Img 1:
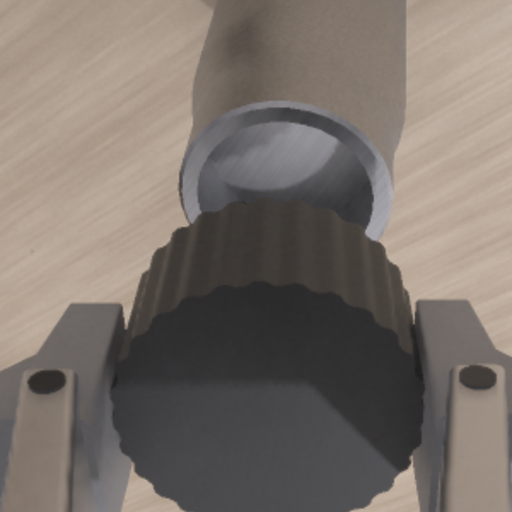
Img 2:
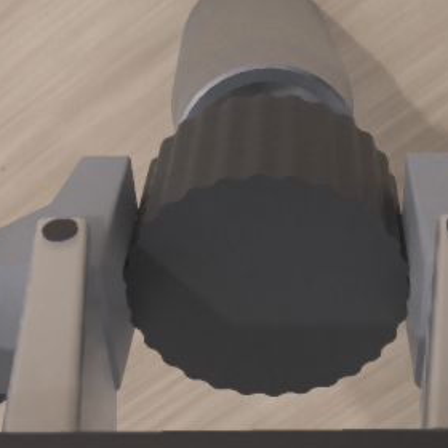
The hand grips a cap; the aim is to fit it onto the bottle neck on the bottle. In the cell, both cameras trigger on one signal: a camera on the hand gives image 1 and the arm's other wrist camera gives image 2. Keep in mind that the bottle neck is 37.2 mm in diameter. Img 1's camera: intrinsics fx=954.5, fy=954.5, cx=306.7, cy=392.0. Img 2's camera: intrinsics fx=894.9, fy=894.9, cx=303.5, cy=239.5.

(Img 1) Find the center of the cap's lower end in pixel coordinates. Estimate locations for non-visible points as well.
(273, 325)

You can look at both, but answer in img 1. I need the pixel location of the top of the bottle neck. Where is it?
(285, 200)

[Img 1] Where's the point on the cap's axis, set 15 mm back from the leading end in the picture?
(270, 382)

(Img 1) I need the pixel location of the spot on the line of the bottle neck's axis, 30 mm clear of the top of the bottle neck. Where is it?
(267, 318)

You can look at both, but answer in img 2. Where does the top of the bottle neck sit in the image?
(268, 156)

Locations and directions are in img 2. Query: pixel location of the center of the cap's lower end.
(271, 206)

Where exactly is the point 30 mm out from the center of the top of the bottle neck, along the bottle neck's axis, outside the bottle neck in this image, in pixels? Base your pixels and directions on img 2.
(275, 221)

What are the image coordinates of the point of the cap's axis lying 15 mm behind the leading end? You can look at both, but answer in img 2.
(268, 261)

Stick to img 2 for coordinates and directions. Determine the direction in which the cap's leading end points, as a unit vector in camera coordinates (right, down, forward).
[0.00, -0.60, 0.80]

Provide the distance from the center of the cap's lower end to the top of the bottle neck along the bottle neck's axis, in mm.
29.0

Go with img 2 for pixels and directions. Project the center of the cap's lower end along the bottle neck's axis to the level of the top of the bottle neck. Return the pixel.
(264, 145)

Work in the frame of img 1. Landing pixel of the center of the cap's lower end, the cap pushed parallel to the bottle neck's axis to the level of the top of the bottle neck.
(289, 211)

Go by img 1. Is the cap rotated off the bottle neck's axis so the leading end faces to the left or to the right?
Left

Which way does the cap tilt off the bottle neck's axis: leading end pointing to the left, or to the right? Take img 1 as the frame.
Left

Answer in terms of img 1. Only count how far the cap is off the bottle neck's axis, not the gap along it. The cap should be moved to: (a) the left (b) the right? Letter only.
a

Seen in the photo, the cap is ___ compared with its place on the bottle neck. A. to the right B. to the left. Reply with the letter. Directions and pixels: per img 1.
A

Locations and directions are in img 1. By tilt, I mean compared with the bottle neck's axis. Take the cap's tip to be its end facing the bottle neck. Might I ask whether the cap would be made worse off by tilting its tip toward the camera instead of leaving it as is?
No

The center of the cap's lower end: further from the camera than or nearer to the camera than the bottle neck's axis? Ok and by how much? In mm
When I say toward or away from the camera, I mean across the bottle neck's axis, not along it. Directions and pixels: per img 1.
2.2 mm further

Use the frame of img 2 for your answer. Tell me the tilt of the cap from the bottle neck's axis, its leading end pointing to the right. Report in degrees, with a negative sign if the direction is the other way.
5

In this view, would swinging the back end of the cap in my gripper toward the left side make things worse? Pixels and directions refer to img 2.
Yes
